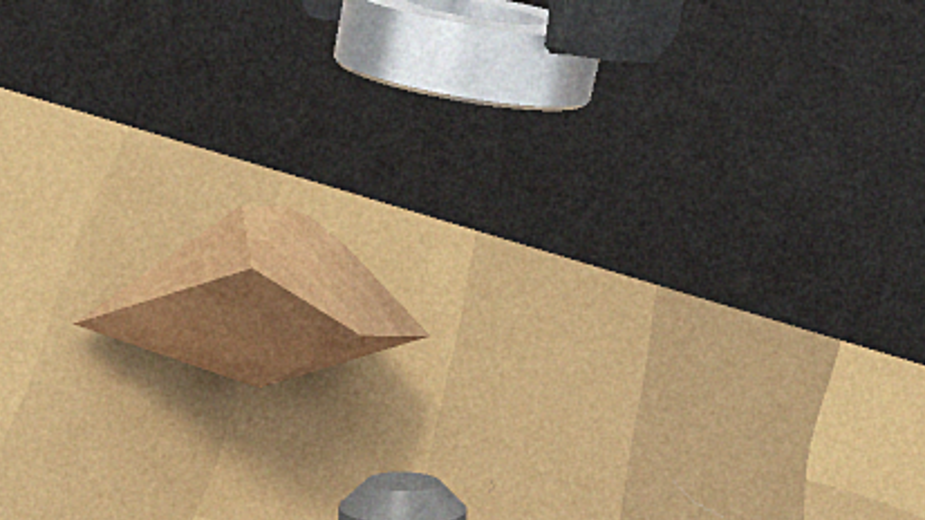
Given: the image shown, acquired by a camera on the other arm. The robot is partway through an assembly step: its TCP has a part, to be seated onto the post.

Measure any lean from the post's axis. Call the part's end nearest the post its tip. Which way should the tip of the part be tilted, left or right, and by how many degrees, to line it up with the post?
Right, 9 degrees
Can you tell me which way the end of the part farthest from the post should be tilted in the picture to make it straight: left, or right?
Left
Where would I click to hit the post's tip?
(403, 481)
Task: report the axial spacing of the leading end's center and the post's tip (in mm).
25.3 mm
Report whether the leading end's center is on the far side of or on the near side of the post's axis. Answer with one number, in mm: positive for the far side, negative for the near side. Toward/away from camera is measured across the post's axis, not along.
2.8
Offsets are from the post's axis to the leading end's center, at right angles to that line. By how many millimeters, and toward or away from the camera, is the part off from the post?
2.8 mm away from the camera.
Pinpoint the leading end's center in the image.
(460, 81)
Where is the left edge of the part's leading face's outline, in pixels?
(333, 59)
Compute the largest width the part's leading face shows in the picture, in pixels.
259 px
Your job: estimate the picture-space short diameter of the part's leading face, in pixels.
39 px
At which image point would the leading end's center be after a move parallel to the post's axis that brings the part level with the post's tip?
(446, 471)
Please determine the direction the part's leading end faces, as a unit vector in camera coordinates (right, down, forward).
[-0.15, 0.91, 0.38]
